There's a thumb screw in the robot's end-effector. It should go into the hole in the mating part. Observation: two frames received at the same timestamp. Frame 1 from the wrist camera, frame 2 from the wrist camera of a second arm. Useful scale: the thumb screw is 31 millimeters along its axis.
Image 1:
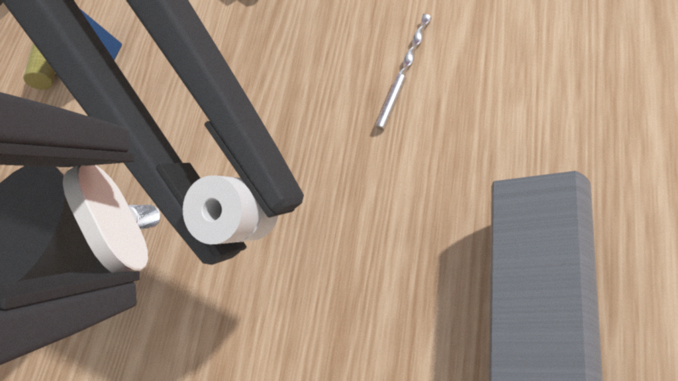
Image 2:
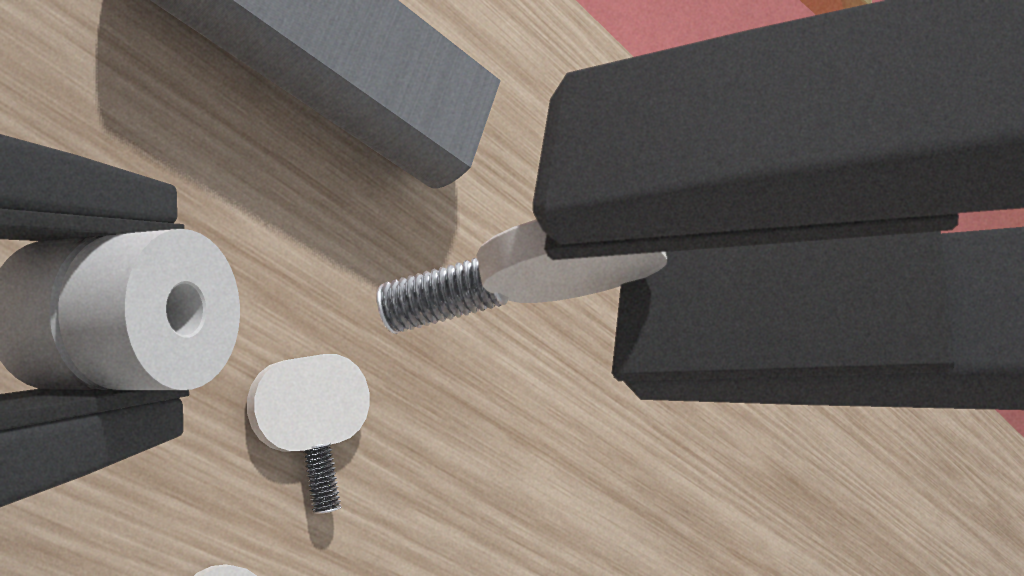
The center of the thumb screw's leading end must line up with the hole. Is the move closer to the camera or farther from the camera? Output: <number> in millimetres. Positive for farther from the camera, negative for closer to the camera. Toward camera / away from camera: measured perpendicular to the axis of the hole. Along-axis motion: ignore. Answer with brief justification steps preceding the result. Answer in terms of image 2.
Image 2: tip at (387, 309), hole at (186, 309)
Image 1: tip at (149, 216), hole at (211, 209)
Let g be the gap along the axis, d the offset away from image 2's camera, and s the offset downward in image 2
s ≈ 0.9 mm
In image 2 it looks 21.3 mm out along the axis: 0.74 g + 0.68 d = 21.3
In image 1 it looks 15.0 mm out along the axis: 0.54 g - 0.48 d + 0.69 s = 15.0
Solving: g = 27.7 mm, d = 1.2 mm
Answer: -1.2
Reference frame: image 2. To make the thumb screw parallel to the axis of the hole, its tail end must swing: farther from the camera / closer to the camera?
closer
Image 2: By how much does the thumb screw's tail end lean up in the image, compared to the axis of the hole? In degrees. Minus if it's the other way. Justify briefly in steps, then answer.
Tip at (387, 309)
20 mm back along its center line: (556, 263)
If it were straight, that would be at (553, 302)
The difference has a component of 39.8 px up in the image
At about 9.49 px/mm, that's 39.8 / 9.49 = 4.2 mm
Its tail end leans asin(4.2 / 20) = 12° that way, so its tip points down in the image
Answer: 12
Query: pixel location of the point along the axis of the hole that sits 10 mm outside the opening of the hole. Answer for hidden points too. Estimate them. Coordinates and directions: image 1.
(191, 209)
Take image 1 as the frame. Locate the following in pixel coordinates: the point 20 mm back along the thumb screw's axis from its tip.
(111, 218)
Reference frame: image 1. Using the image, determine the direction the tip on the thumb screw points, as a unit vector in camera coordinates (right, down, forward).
[0.11, 0.02, 0.99]
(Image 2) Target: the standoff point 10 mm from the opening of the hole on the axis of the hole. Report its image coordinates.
(252, 306)
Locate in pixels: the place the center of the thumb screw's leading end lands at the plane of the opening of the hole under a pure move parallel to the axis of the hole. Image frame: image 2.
(194, 316)
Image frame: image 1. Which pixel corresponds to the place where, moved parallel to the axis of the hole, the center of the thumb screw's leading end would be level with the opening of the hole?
(211, 215)
